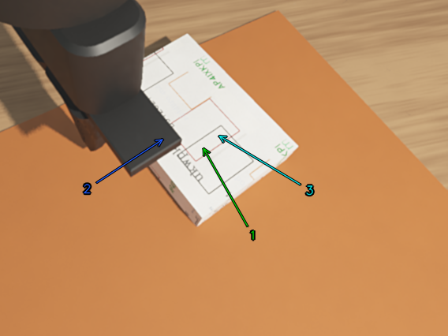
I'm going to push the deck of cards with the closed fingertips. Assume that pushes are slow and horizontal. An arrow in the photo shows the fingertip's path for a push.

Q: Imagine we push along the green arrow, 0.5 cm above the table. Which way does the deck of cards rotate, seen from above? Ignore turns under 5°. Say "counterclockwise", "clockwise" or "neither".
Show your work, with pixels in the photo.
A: The push goes from (247, 226) to (203, 148).
In the photo, it goes mostly up.
The center of mass is at (191, 122). Projected to the push's height, it's at (190, 126).
The push's line passes through the center of mass.
Pushing up, through the center of mass, slides it with almost no turn.
Answer: neither
